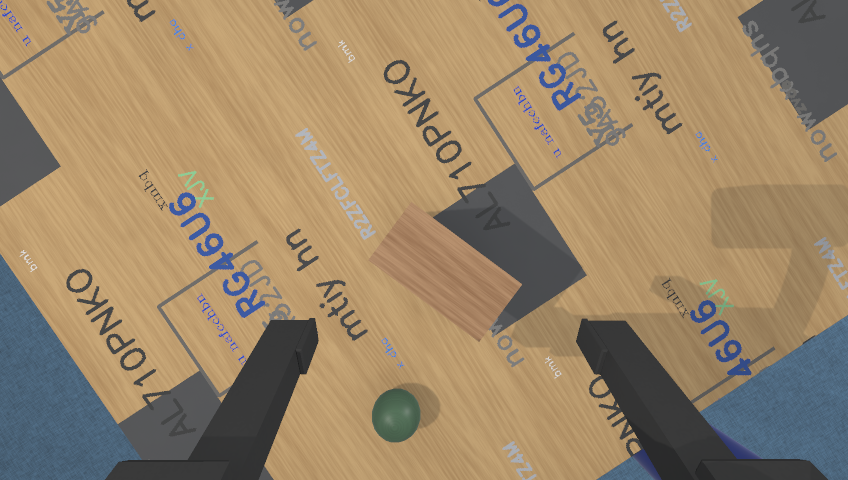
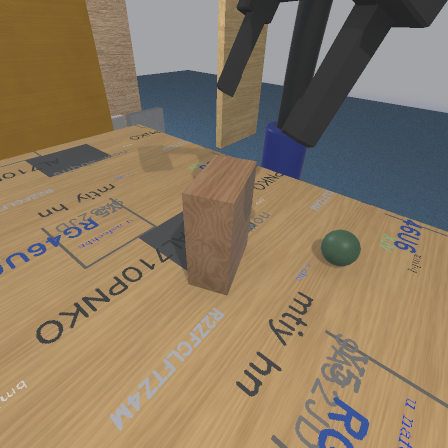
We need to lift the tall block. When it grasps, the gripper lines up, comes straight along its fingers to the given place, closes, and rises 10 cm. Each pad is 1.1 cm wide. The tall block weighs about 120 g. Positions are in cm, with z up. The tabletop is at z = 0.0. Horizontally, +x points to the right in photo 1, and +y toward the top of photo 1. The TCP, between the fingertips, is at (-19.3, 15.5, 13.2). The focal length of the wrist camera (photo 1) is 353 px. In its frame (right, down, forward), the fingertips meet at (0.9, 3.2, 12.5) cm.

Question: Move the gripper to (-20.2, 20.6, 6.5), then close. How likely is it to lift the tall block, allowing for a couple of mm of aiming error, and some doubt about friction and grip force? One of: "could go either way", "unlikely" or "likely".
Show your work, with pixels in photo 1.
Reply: Open fingertips: (335, 202) and (505, 203)
Their height above the table: 6.5 cm
Way in: clear.
The fingers overlap it by 2.9 cm from their tips.
They meet a corner or a slope.
That's too steep for friction to hold.
Answer: unlikely
